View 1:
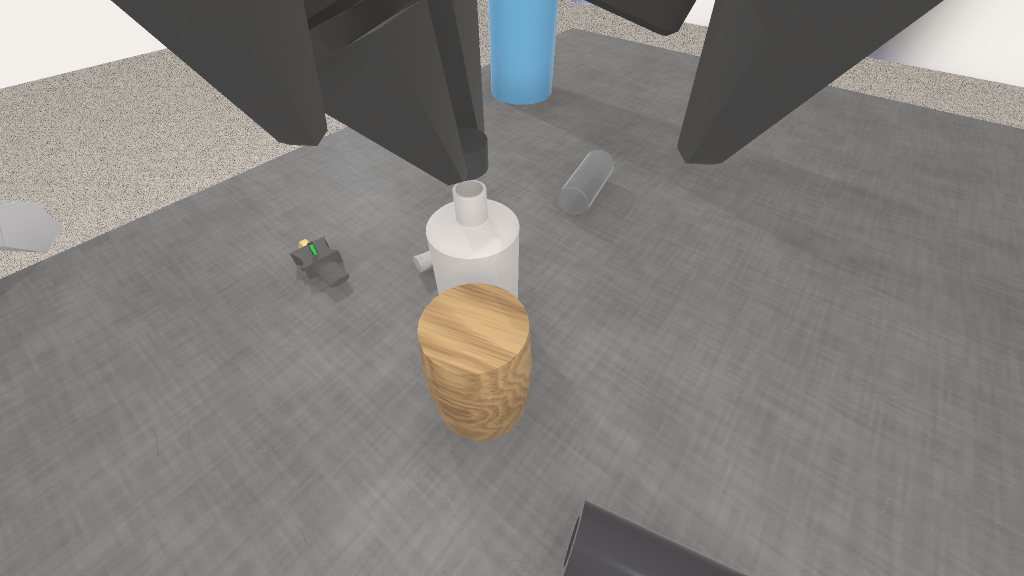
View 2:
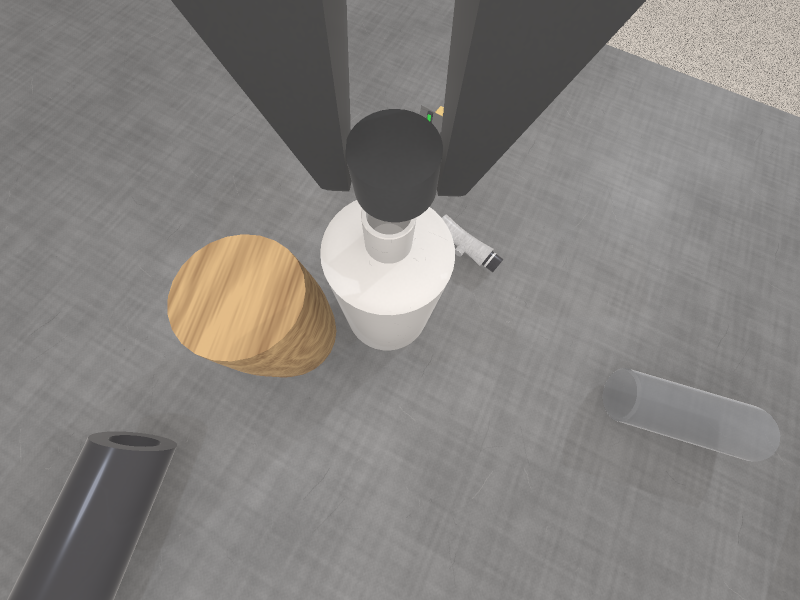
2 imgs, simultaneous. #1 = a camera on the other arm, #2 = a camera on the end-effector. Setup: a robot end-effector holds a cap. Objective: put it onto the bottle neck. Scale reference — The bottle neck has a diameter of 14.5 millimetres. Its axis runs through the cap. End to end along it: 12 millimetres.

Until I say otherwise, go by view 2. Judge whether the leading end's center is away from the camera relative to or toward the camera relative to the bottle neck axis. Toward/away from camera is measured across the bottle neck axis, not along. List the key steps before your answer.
View 2: leading end at [395, 186], bottle neck at [388, 214]
View 1: leading end at [465, 166], bottle neck at [469, 188]
Let g be the gap along the axis, d the offset away from view 2's camera, and s the offset to the right in view 2
s ≈ 1.4 mm
In view 2 it looks 6.3 mm out along the axis: 0.55 g + 0.84 d - 0.01 s = 6.3
In view 1 it looks 8.7 mm out along the axis: 0.83 g + 0.19 d + 0.53 s = 8.7
Solving: g = 9.3 mm, d = 1.5 mm
=> away

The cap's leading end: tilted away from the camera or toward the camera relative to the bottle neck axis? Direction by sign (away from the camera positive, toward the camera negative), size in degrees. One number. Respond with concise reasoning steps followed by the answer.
Leading end at [395, 186]
10 mm back along its center line: [394, 155]
If it were straight, that would be at [396, 153]
The difference has a component of 1.3 px toward the camera
At about 4.03 px/mm, that's 1.3 / 4.03 = 0.3 mm
Its upper end leans asin(0.3 / 10) = 2° that way, so its leading end points away from the camera
=> 2

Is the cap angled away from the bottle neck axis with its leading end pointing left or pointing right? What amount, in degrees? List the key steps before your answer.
Leading end at [395, 186]
10 mm back along its center line: [394, 155]
If it were straight, that would be at [396, 153]
The difference has a component of 2.8 px left
At about 4.98 px/mm, that's 2.8 / 4.98 = 0.6 mm
Its upper end leans asin(0.6 / 10) = 3° that way, so its leading end points right
=> right, 3°
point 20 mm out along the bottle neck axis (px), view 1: [465, 144]
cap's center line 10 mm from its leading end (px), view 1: [463, 144]
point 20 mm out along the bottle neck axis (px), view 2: [389, 156]
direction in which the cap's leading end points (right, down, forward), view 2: [0.01, 0.28, 0.96]
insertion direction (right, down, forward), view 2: [-0.04, 0.30, 0.95]
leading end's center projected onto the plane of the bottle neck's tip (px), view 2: [394, 209]
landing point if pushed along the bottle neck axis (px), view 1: [466, 186]

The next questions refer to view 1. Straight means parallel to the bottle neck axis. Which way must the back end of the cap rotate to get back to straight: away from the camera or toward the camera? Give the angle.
Away from the camera, 4°

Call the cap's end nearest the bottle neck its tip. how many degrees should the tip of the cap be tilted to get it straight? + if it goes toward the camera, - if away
+4°

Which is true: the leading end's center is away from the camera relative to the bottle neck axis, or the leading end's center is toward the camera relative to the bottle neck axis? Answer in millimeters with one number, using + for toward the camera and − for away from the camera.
-1.9

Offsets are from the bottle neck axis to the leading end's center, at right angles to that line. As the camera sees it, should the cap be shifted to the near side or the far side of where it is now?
the near side
